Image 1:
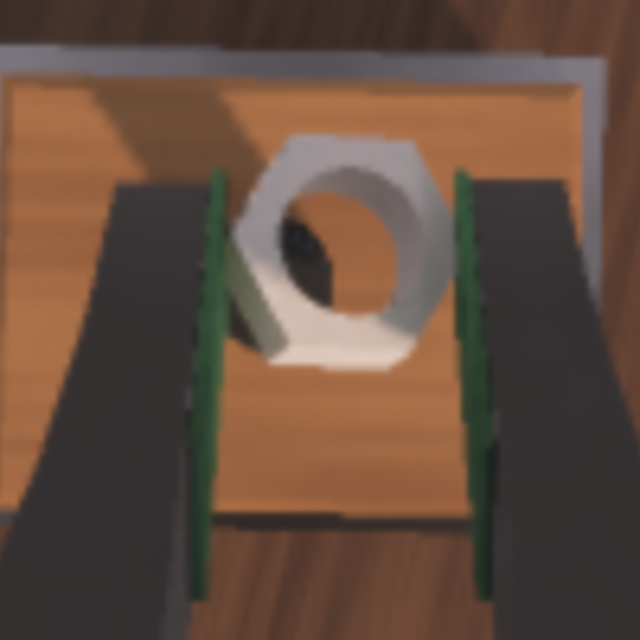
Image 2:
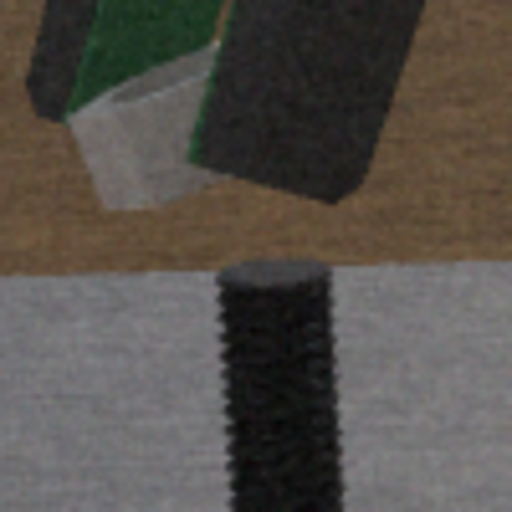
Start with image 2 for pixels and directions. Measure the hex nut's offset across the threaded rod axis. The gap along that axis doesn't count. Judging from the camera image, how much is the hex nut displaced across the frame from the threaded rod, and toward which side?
2.8 mm toward the left

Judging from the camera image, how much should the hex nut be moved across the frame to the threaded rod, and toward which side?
2.8 mm toward the right

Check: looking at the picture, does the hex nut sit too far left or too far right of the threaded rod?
Too far left

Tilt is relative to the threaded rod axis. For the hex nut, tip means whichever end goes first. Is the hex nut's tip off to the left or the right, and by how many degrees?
The right, 19°

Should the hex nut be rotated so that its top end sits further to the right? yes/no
yes

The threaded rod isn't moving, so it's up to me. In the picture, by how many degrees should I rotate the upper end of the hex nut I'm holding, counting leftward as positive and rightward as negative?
-19°

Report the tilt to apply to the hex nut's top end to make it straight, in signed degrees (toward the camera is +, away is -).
+3°

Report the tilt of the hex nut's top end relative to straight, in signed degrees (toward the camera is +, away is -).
-3°

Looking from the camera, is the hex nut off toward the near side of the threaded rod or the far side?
Far side

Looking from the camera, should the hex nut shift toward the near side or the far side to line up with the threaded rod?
Near side
